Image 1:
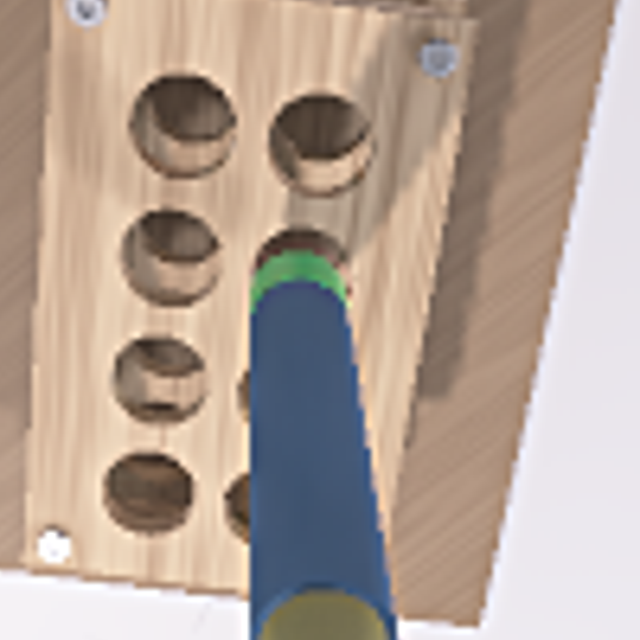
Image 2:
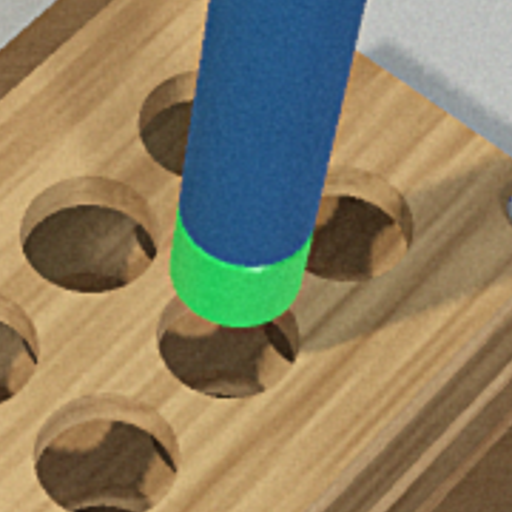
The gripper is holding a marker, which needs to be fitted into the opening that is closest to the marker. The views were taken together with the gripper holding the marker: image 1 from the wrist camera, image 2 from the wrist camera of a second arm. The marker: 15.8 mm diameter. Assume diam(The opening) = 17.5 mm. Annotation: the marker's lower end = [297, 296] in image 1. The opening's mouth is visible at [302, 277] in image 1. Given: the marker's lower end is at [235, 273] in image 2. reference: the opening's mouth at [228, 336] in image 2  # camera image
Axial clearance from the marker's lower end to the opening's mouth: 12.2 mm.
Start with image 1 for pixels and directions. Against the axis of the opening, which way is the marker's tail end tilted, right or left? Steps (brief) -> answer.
Leading end at [297, 296]
50 mm back along its center line: [306, 423]
If it were straight, that would be at [290, 423]
The difference has a component of 16.6 px right
At about 7.4 px/mm, that's 16.6 / 7.4 = 2.2 mm
Its tail end leans asin(2.2 / 50) = 3° that way, so its leading end points left
Answer: right

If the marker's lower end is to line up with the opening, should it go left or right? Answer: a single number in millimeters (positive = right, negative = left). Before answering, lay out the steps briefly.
Leading end at [297, 296], opening at [302, 277]
Gap along the axis ≈ 12.2 mm
Pushed straight in, it lands at [298, 271]
Its miss has a component of 3.8 px left
Scale that way ≈ 5.9 px/mm
Offset = 3.8 / 5.9 = 0.6 mm
Answer: 0.6

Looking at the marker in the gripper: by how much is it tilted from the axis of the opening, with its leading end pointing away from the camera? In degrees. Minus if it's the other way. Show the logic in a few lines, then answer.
If it were straight, the marker would be seen about 20° from end-on
It's seen about 20° from end-on
Its tail end leans 20 - 20 = 0°
Answer: 0

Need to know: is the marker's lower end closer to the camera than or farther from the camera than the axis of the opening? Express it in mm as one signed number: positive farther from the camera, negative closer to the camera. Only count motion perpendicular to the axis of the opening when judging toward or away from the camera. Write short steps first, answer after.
Image 1: leading end at [297, 296], opening at [302, 277]
Image 2: leading end at [235, 273], opening at [228, 336]
Let g be the gap along the axis, d the offset away from image 1's camera, and s the offset to the right in image 1
s ≈ -0.6 mm
In image 1 it looks 3.1 mm out along the axis: 0.33 g + 0.94 d = 3.1
In image 2 it looks 7.5 mm out along the axis: 0.53 g - 0.73 d - 0.43 s = 7.5
Solving: g = 12.3 mm, d = -1.0 mm
Answer: -1.0

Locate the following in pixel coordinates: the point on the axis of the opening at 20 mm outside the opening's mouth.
[300, 319]

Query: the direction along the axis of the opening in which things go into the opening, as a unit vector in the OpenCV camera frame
[0.00, -0.49, 0.87]

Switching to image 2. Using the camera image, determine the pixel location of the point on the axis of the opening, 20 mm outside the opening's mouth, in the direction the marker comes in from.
[238, 245]

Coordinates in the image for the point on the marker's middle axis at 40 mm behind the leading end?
[272, 75]

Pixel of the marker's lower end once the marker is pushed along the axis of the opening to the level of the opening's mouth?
[228, 328]

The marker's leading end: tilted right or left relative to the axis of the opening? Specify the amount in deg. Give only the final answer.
left, 2°

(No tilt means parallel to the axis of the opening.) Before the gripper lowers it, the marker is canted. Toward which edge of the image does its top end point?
Right
